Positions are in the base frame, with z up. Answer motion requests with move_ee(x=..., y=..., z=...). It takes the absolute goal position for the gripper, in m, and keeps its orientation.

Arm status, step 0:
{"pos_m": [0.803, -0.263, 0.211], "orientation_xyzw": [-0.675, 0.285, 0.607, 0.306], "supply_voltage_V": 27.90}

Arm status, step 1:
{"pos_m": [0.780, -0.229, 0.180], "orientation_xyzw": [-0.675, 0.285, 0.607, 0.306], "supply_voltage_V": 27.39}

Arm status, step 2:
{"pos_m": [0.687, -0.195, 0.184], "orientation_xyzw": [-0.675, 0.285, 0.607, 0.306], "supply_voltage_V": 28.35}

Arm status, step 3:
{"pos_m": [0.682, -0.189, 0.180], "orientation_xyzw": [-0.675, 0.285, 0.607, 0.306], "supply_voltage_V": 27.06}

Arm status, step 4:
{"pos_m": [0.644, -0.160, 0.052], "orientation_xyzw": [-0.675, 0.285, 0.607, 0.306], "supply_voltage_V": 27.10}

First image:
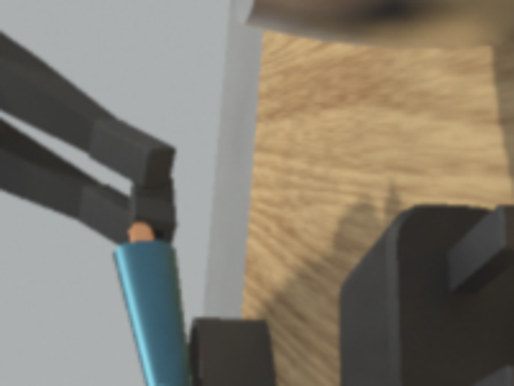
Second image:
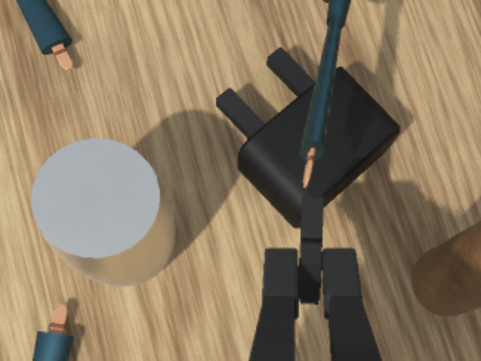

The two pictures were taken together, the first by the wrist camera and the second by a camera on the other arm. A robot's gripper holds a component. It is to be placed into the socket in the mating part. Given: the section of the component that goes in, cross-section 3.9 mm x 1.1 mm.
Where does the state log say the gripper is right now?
[0.644, -0.160, 0.052]
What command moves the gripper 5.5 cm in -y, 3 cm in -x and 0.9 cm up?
move_ee(x=0.614, y=-0.215, z=0.061)
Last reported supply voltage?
27.10 V
